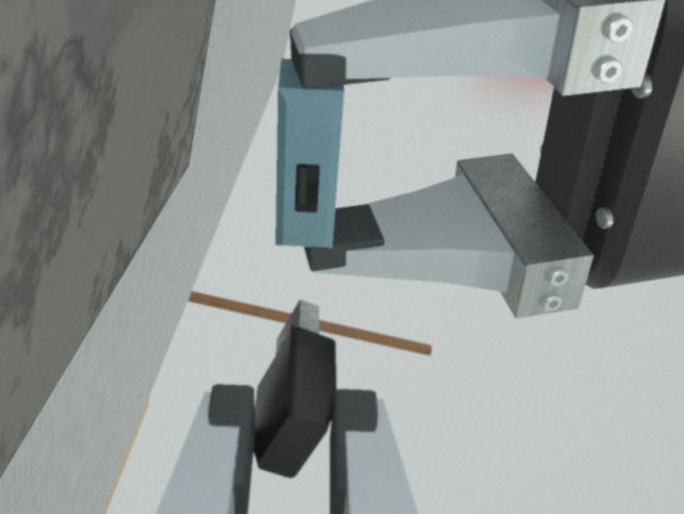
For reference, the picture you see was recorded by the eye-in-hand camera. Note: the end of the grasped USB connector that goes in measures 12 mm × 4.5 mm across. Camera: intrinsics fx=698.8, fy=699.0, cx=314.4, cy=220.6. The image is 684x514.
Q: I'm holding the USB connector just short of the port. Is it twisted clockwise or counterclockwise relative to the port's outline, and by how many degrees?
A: Clockwise, 22 degrees.
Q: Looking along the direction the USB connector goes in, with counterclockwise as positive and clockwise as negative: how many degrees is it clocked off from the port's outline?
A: -22°
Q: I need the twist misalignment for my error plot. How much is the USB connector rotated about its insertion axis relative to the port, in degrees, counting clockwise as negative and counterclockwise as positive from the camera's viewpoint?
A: -22°
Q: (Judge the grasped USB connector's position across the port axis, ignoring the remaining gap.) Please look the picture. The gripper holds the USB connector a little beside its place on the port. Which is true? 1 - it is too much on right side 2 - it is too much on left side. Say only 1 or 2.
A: 2
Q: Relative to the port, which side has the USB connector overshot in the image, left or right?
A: Left
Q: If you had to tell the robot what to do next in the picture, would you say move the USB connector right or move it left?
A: I'd say move it right.
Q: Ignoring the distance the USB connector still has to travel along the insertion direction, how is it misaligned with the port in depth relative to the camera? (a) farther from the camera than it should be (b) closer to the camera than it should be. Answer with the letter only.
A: a
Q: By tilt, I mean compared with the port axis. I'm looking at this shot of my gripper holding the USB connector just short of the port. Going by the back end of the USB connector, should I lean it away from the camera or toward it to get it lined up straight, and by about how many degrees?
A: Away from the camera, 4°
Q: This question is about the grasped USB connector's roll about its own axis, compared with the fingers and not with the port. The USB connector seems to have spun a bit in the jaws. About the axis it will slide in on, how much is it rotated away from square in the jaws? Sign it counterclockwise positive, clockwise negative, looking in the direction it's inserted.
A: -22°
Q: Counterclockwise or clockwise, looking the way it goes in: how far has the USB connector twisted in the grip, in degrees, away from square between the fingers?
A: clockwise, 22 degrees
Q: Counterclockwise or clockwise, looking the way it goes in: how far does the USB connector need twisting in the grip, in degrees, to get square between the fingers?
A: counterclockwise, 22 degrees
